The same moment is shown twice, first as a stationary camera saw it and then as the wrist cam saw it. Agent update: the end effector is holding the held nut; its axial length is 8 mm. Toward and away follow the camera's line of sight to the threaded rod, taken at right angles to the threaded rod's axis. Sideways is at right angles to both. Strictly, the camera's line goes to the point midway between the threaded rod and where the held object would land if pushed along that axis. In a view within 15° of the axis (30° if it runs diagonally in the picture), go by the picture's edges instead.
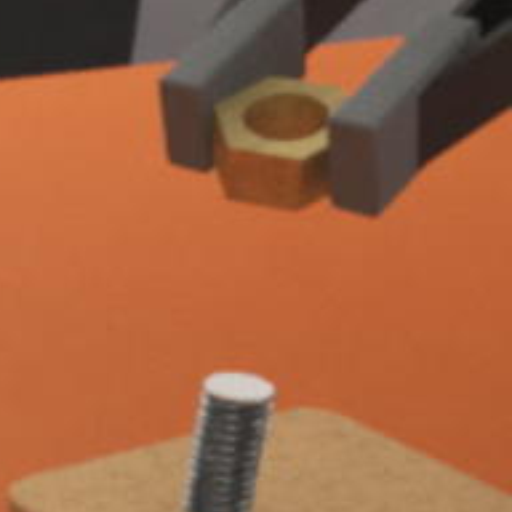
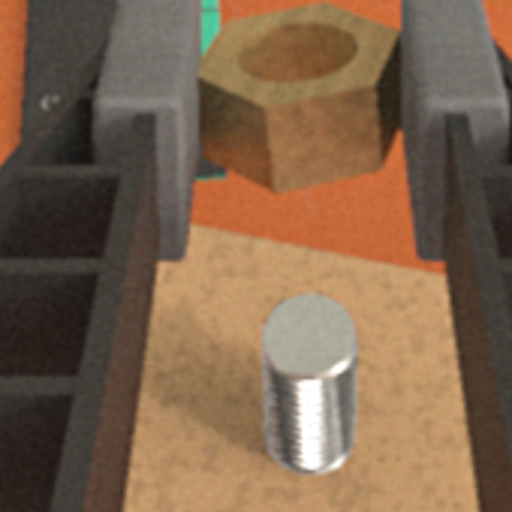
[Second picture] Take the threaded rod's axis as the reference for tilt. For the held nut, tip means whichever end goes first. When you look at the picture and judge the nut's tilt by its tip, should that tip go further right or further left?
The tip should go further left.
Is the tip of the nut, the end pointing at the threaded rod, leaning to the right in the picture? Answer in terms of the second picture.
Yes
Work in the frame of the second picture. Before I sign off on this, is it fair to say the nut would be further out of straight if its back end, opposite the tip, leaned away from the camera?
Yes
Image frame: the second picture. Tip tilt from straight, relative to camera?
21° toward the camera.
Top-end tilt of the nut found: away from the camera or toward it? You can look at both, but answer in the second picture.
The top end is tilted 21° away from the camera.
